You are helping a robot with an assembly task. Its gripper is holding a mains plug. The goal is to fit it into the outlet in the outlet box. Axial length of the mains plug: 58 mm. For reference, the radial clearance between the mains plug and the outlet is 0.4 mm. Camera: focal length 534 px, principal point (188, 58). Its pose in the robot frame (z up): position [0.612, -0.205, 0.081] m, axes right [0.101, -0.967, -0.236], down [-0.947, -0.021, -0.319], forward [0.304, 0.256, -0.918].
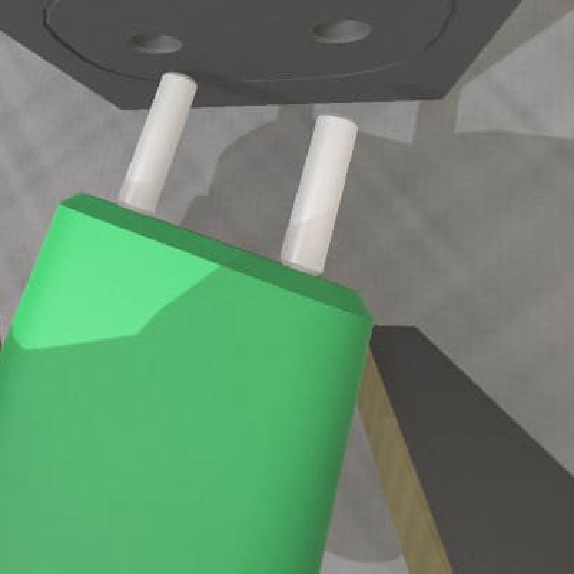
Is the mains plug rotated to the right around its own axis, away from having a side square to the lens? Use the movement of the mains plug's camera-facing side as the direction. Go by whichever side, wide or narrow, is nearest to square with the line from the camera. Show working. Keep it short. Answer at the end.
Across its tip, its midline runs from (165, 73) to (358, 123)
Square to the camera, that would run from (162, 67) to (354, 127)
So it's rolled about 11° to the left
Answer: no
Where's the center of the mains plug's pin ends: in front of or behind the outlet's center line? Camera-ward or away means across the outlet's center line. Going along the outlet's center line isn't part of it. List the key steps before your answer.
Tip at (256, 96), outlet at (243, 38)
Gap along the axis ≈ 3.7 mm
Pushed straight in, it lands at (255, 66)
Its miss has a component of 28.2 px away from the viewer
Scale that way ≈ 3.01 px/mm
Offset = 28.2 / 3.01 = 9.4 mm
Answer: behind
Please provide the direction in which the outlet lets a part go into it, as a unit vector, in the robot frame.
[1.00, 0.08, 0.00]
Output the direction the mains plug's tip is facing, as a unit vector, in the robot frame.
[0.97, -0.22, -0.04]
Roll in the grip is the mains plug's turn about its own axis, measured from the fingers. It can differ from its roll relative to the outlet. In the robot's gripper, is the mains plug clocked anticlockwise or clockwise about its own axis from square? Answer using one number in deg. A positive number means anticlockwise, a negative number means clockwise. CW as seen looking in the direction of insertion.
14
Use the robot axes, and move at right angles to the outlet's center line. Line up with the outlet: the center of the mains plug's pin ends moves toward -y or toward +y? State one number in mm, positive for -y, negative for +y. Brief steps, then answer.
Move to the right ≈ -1.3 mm, along [0.08, -0.99, -0.13]
Move away from the viewer ≈ -9.3 mm, along [-0.01, 0.13, -0.99]
y: -1.3 × -0.99 + -9.3 × 0.13 = 0.1 mm
Answer: -0.1
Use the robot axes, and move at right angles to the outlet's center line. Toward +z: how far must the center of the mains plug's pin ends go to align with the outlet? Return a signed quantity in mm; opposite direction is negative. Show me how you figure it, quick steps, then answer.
Move to the right ≈ -1.3 mm, along [0.08, -0.99, -0.13]
Move away from the viewer ≈ -9.3 mm, along [-0.01, 0.13, -0.99]
z: -1.3 × -0.13 + -9.3 × -0.99 = 9.4 mm
Answer: 9.4
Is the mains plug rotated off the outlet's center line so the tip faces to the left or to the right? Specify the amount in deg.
17° right
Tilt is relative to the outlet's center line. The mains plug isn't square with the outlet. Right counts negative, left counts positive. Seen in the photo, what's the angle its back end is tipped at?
17°
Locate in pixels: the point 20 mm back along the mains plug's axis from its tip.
(202, 271)
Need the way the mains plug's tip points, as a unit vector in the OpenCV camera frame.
[0.32, -0.90, 0.28]
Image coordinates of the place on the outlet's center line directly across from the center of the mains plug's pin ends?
(243, 72)
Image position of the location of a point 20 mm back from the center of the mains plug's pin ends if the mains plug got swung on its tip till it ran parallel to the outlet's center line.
(259, 282)
